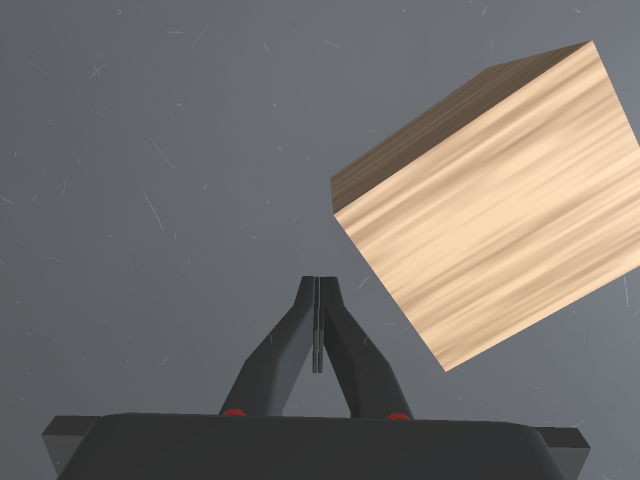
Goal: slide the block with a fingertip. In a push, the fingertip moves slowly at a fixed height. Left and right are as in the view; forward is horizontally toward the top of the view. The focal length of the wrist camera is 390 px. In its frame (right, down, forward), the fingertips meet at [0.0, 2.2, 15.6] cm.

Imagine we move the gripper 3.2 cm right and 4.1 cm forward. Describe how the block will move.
It slides, and turns clockwise by about 15° (seen from above).

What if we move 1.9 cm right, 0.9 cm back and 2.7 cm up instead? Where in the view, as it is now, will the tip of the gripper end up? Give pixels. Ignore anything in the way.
[373, 355]

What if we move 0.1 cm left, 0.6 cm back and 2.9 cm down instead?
[318, 278]

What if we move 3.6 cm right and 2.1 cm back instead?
[406, 341]
